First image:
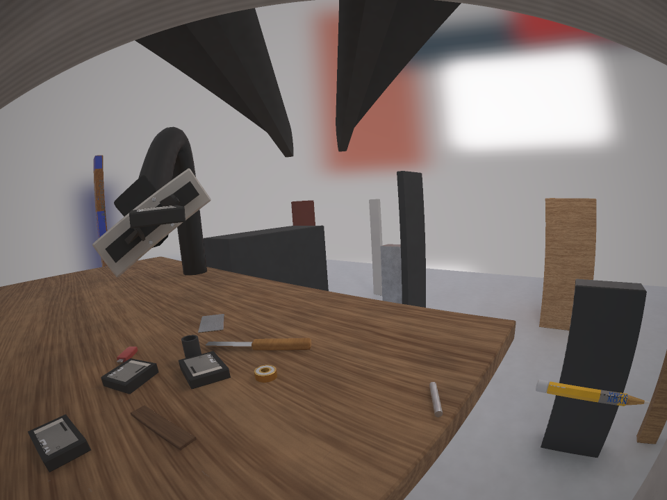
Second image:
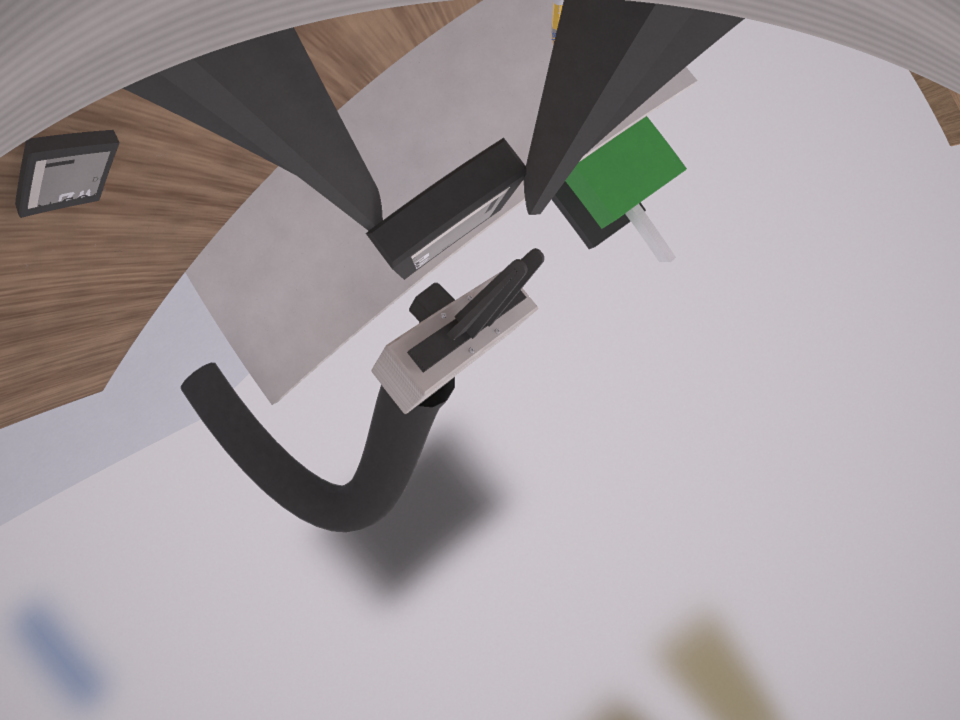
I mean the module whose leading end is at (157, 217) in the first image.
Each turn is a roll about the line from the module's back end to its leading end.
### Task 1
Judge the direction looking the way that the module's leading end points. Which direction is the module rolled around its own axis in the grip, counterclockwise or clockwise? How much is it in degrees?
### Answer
31° counterclockwise
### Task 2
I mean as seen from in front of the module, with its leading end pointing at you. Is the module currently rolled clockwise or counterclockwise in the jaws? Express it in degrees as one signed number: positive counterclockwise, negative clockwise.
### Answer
-31
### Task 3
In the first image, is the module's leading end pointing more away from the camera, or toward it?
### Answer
Toward
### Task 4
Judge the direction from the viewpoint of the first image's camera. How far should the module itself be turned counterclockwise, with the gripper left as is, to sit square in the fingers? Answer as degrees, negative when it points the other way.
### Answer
31
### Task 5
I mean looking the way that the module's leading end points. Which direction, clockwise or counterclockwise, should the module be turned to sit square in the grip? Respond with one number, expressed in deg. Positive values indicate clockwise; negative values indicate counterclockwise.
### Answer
31
